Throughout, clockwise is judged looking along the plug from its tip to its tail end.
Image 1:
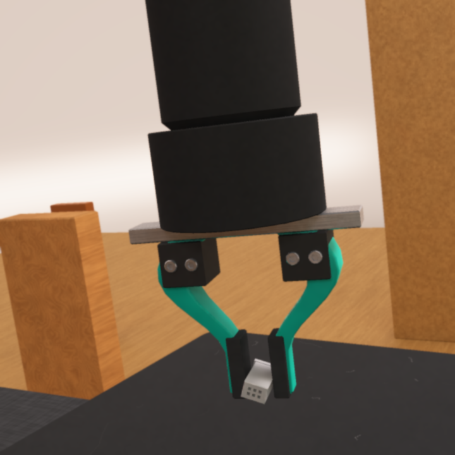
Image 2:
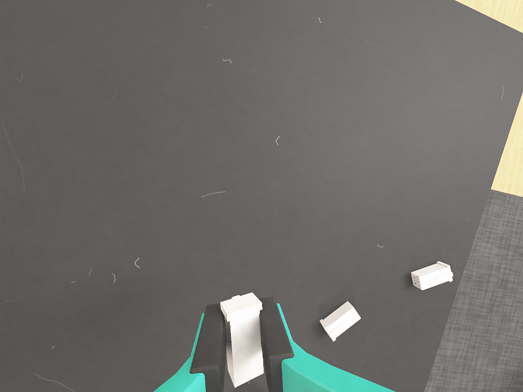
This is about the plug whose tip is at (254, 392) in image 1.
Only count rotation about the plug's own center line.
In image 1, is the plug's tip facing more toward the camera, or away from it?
toward

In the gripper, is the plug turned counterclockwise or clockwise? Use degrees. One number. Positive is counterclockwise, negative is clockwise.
-19.5

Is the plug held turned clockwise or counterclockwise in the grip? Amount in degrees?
clockwise, 19.5 deg
